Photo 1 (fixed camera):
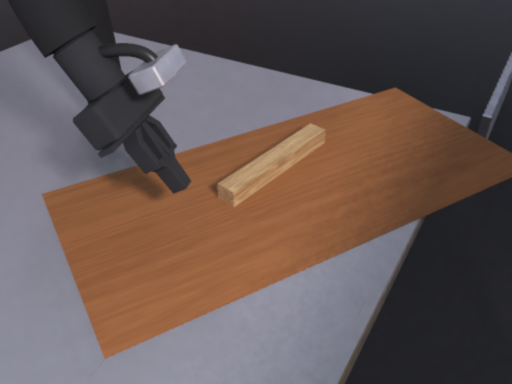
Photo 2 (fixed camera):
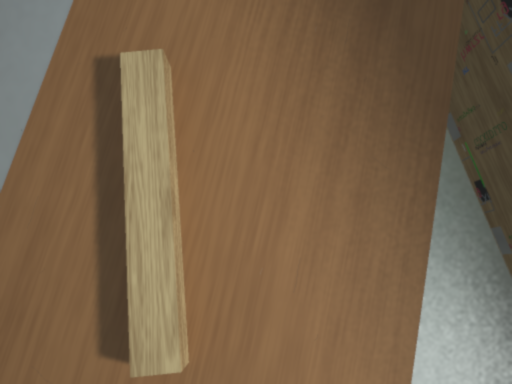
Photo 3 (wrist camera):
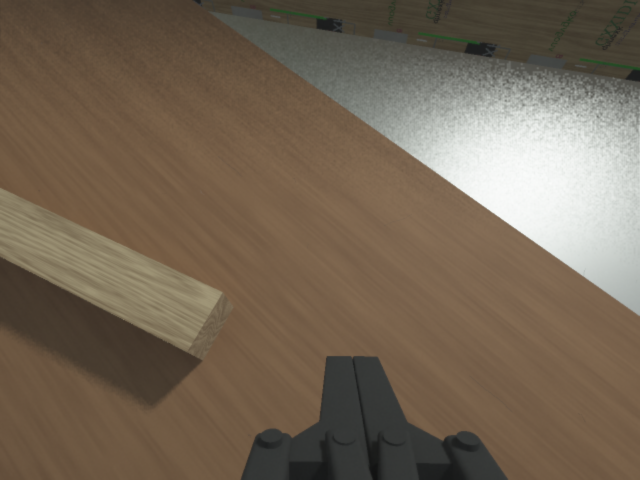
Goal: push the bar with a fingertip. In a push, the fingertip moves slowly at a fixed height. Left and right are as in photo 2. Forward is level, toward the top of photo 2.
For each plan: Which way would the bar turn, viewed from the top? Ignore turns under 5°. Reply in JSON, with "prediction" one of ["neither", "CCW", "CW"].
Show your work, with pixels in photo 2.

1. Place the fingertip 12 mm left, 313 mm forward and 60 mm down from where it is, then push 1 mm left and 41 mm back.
Center of mass: [153, 201]
Path: [170, 32] to [165, 81]
The line of the push goes through the center of mass.
That leaves almost no lever to turn it.
Answer: {"prediction": "neither"}
